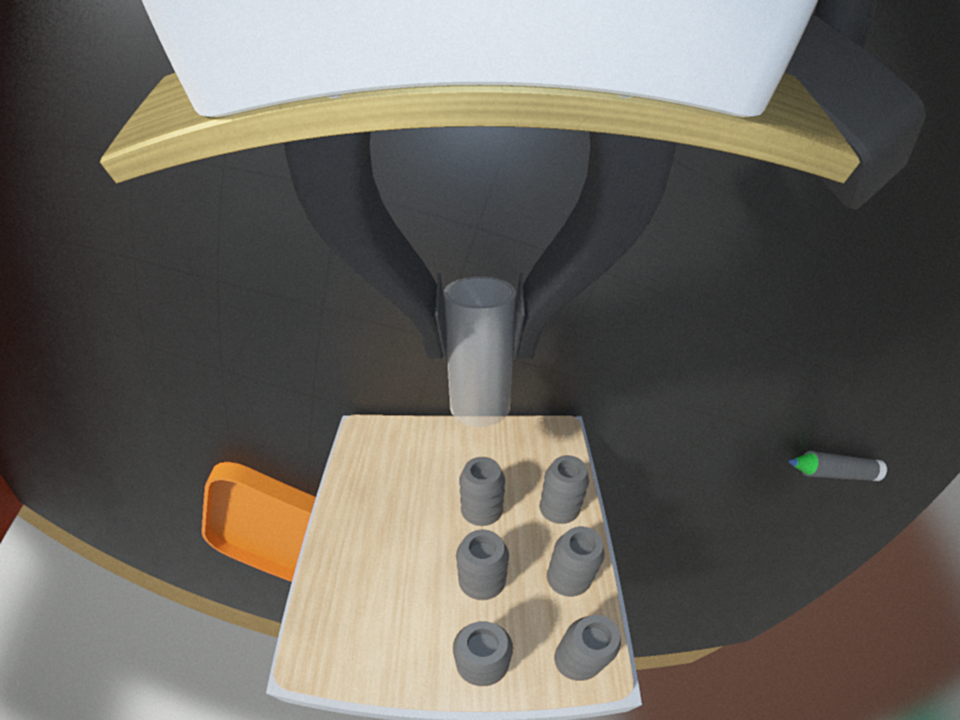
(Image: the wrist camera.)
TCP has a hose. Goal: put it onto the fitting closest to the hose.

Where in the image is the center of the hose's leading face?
(480, 406)
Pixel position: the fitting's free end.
(482, 470)
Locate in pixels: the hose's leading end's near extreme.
(480, 427)
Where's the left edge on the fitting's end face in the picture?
(463, 470)
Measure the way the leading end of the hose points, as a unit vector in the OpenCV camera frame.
[0.00, 0.81, 0.59]
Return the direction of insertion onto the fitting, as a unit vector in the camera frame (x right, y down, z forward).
[0.00, 0.81, 0.58]
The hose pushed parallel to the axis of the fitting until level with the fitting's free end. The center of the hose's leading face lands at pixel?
(480, 448)
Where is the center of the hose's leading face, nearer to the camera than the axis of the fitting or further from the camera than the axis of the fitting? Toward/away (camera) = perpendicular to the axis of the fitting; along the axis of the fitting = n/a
further
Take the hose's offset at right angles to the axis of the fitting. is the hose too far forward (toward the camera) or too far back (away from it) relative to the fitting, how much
too far back, 10.7 mm
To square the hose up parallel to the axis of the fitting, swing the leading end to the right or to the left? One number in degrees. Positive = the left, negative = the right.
0
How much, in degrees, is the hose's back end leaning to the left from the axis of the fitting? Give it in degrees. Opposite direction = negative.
0
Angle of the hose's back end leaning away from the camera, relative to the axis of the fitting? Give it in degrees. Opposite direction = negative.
0
